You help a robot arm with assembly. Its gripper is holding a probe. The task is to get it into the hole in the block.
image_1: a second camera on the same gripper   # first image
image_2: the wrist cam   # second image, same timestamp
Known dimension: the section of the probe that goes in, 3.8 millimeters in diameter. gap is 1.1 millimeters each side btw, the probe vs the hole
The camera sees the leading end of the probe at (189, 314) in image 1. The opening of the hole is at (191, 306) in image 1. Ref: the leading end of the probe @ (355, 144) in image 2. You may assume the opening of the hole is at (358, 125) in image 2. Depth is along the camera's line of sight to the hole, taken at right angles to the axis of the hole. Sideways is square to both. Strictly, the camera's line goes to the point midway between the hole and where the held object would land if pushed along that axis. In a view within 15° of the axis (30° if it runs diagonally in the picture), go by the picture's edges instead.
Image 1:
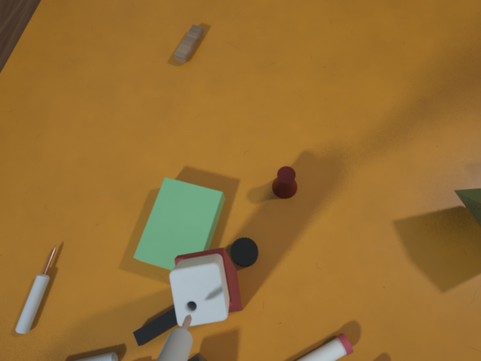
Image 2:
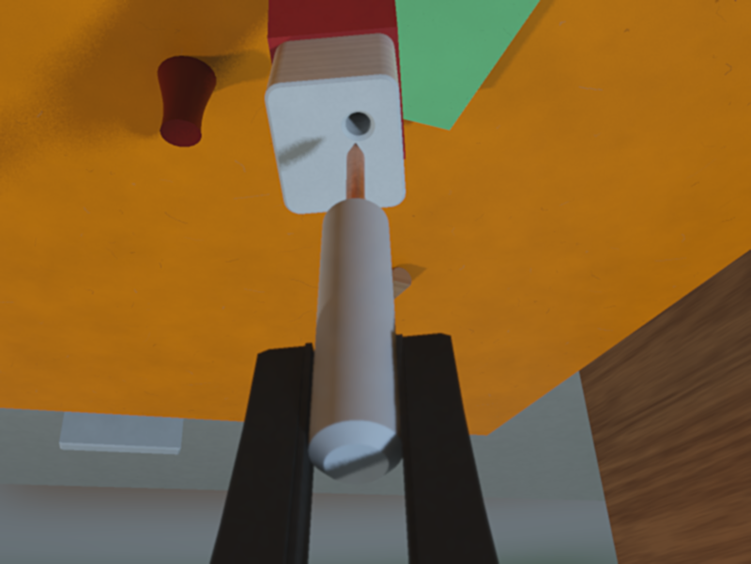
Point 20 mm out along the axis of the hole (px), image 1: (186, 320)
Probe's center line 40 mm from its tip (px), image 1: (176, 348)
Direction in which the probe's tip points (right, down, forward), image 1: [0.01, 0.00, 1.00]
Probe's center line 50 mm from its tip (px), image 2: (355, 287)
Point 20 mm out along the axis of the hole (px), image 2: (358, 168)
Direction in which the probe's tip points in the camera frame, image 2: [-0.03, -0.63, 0.78]
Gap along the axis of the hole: 10.6 mm
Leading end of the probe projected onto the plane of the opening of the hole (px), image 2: (355, 122)
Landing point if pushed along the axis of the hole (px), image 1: (192, 308)

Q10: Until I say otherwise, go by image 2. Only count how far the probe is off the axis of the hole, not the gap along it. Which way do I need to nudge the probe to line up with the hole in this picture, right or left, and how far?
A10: Right, 0.6 mm

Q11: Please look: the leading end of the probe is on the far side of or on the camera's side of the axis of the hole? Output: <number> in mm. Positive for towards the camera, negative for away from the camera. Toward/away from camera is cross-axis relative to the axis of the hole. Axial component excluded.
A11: 0.8

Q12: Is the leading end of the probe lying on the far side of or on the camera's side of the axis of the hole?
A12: Camera's side

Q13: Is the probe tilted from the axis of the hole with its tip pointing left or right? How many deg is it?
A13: 0 degrees

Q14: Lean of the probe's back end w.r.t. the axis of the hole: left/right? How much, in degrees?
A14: 0 degrees
